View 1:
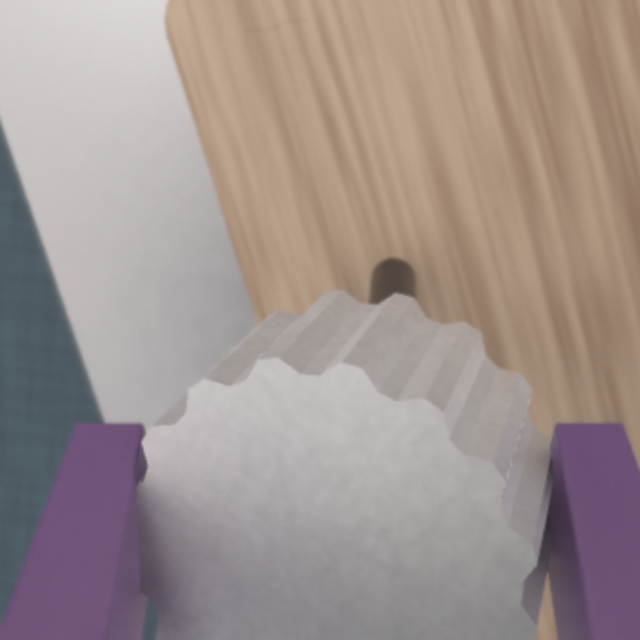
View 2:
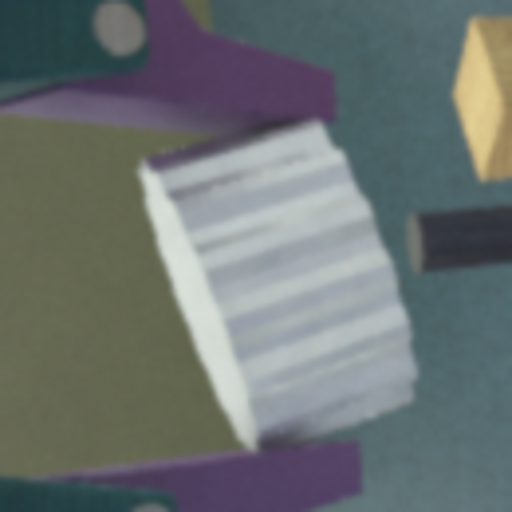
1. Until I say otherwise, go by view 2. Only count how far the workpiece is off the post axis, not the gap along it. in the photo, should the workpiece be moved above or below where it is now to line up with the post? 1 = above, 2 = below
1
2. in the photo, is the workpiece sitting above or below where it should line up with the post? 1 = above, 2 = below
2
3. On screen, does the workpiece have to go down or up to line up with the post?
Up
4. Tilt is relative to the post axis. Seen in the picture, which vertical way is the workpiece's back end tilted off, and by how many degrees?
Down, 13°
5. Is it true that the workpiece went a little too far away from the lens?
Yes
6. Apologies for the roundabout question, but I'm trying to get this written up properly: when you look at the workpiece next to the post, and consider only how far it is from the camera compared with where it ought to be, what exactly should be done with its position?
Move it closer to the camera
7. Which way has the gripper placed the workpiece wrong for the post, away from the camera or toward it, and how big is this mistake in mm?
Away from the camera, 1.2 mm.
